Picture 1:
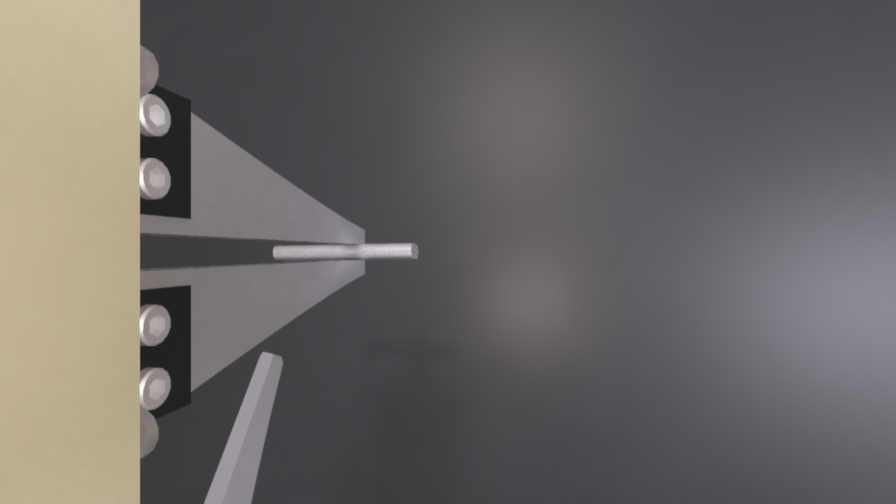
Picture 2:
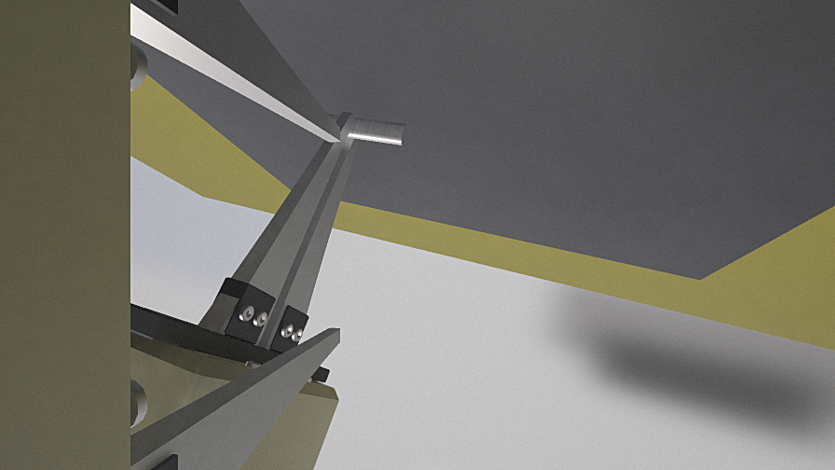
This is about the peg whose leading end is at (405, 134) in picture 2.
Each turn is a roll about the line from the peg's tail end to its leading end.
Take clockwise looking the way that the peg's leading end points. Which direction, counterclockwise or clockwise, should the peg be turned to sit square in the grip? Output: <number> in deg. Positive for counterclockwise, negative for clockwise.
6
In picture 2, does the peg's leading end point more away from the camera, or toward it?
Toward
